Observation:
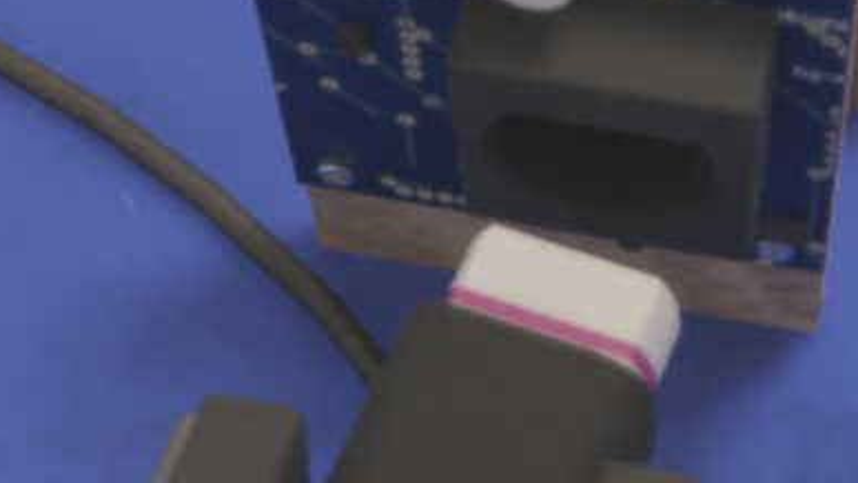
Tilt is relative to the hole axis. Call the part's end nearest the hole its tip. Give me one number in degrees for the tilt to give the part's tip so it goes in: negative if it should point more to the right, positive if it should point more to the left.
+9°
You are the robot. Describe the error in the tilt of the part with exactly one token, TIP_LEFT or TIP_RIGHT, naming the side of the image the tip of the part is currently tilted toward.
TIP_RIGHT
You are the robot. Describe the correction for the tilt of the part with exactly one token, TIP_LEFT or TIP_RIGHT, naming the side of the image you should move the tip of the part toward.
TIP_LEFT
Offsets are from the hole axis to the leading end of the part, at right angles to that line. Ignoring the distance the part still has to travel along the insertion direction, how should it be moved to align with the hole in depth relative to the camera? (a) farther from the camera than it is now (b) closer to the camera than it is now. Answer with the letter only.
a
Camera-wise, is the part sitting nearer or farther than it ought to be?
nearer
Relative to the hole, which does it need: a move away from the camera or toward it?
away
